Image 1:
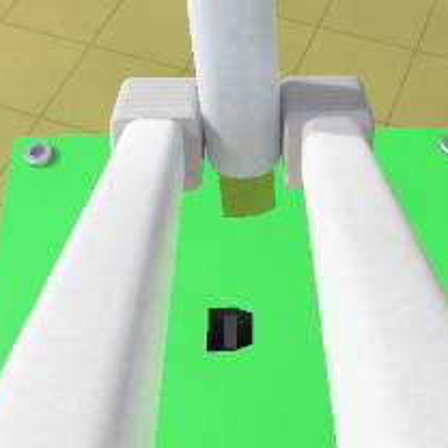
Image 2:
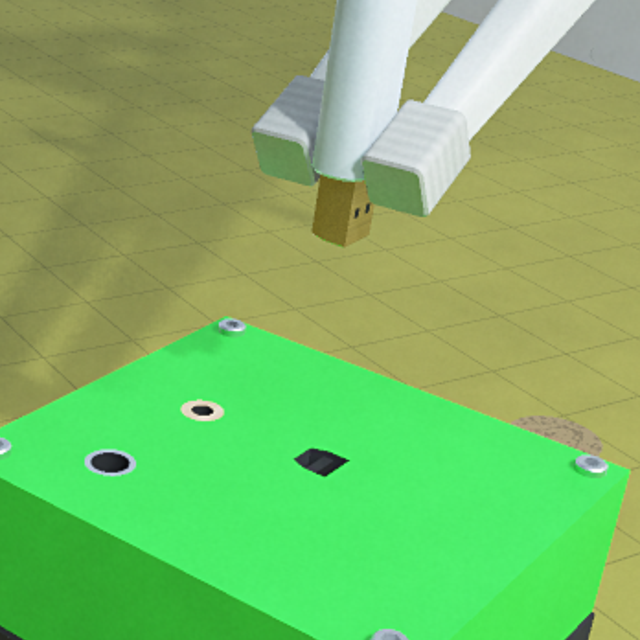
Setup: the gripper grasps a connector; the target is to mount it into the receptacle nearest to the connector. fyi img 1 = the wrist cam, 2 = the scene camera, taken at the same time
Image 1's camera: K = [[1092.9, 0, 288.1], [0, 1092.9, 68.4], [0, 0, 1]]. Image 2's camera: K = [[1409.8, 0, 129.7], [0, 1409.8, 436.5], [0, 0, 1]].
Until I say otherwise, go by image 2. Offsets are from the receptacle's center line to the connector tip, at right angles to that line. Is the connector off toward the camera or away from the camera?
away from the camera

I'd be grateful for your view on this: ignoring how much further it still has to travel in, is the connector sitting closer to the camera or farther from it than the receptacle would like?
farther

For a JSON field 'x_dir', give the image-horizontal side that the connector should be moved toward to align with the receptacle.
right
